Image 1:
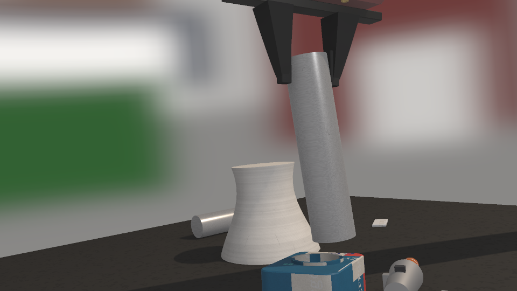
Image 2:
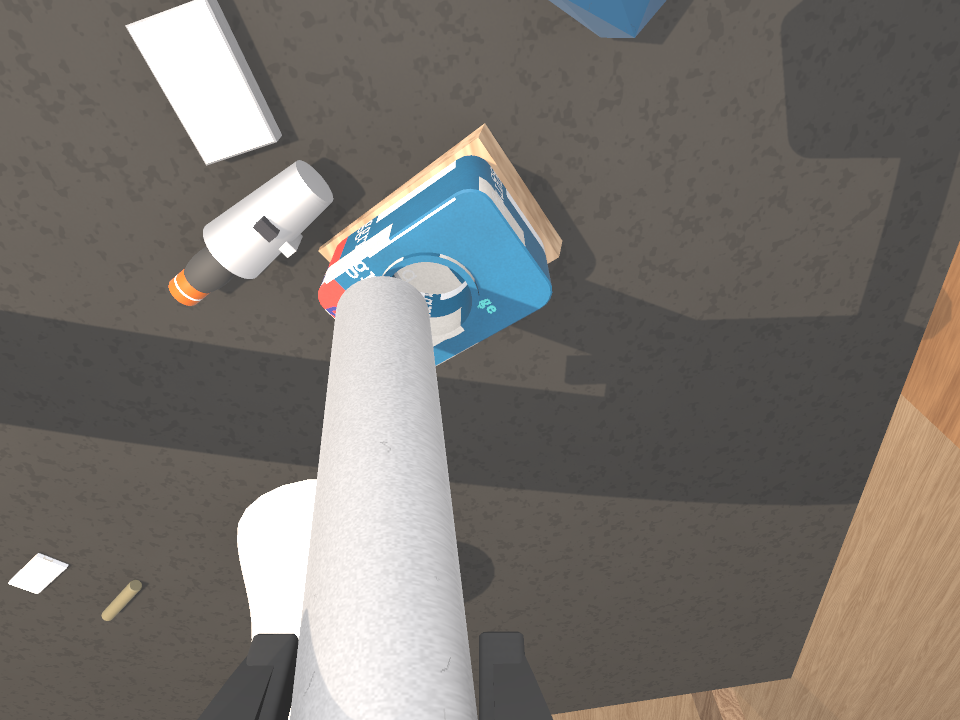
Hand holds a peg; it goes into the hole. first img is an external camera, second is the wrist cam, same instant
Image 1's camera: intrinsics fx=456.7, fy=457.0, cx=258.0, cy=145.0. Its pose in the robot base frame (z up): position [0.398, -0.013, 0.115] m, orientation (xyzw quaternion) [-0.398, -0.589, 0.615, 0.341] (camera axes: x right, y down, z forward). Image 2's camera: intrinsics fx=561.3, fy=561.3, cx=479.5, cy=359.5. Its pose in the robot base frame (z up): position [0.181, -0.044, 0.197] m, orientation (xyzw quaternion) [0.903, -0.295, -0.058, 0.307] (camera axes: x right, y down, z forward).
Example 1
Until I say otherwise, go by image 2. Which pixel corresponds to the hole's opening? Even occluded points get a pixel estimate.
(428, 300)
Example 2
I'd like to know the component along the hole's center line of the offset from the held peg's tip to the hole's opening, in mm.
11.7
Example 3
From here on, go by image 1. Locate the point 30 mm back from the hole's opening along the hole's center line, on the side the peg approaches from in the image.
(314, 210)
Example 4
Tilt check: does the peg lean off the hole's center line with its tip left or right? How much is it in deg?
6° right
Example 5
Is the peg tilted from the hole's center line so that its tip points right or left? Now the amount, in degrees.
6° right
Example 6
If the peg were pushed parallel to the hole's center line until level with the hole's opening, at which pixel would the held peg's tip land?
(335, 255)
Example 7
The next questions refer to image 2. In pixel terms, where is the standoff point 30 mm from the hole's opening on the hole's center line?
(421, 358)
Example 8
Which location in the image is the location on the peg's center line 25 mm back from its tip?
(383, 367)
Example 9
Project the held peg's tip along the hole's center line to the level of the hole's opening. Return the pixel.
(387, 295)
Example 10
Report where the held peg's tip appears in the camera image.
(383, 316)
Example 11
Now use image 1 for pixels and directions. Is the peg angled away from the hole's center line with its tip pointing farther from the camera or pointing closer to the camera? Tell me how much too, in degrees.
5° farther
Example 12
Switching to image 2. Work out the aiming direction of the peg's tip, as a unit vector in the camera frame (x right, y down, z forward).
[-0.14, -0.62, 0.77]
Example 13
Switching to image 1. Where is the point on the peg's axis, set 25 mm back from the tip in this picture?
(327, 199)
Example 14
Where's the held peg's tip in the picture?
(334, 237)
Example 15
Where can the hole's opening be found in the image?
(316, 257)
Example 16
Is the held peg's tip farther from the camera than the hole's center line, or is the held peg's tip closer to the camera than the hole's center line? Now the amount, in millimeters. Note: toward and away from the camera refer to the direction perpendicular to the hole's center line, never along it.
6.0 mm farther
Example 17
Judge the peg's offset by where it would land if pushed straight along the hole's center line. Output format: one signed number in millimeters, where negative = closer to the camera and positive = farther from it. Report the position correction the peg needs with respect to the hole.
-6.0
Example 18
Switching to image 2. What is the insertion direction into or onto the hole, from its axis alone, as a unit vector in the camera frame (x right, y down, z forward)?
[0.00, -0.63, 0.78]
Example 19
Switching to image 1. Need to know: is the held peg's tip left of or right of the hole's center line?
Right
